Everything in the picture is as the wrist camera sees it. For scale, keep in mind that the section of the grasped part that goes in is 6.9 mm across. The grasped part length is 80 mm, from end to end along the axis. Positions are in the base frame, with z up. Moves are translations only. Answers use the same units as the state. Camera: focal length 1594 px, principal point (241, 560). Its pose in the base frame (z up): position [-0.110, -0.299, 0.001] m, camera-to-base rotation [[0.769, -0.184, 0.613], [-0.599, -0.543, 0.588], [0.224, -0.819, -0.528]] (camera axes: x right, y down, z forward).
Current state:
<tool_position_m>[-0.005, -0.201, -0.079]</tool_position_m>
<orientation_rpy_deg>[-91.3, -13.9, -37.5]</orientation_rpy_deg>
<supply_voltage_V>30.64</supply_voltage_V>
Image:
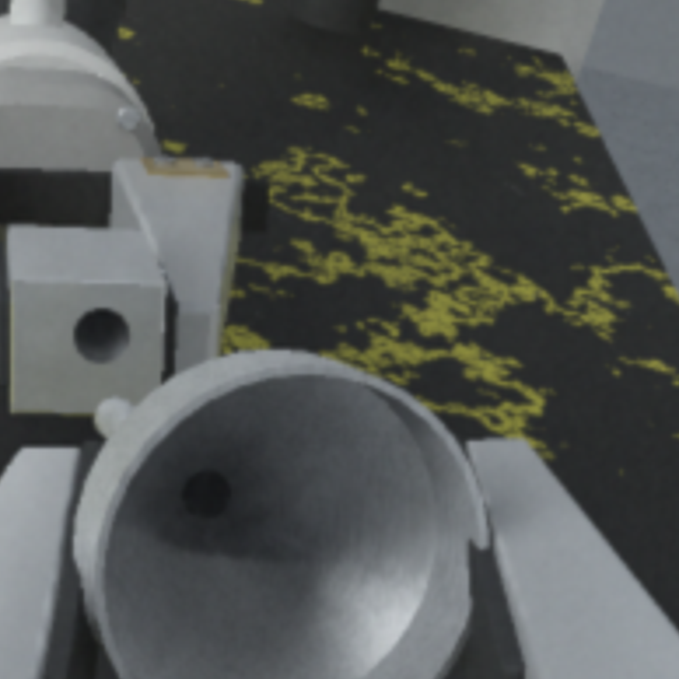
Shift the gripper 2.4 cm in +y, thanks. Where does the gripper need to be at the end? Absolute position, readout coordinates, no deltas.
[-0.005, -0.177, -0.079]
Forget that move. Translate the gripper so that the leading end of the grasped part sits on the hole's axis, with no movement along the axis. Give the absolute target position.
[-0.005, -0.200, -0.074]
